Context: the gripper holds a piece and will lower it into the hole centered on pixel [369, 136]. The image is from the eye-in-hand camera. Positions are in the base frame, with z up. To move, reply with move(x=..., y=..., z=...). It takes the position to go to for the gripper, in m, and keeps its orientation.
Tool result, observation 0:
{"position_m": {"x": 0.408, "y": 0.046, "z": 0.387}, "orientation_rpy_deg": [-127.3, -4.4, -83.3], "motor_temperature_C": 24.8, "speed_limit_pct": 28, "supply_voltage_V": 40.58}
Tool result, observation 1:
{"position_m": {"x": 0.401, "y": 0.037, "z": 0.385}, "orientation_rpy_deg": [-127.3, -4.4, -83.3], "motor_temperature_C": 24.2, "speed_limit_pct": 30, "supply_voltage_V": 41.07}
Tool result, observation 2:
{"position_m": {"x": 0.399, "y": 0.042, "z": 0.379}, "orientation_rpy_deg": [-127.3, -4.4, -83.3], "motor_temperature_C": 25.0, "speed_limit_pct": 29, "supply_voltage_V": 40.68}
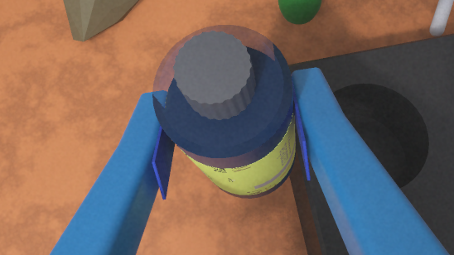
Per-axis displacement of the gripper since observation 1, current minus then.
{"x": -0.002, "y": 0.005, "z": -0.006}

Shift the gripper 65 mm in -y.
move(x=0.399, y=-0.023, z=0.379)
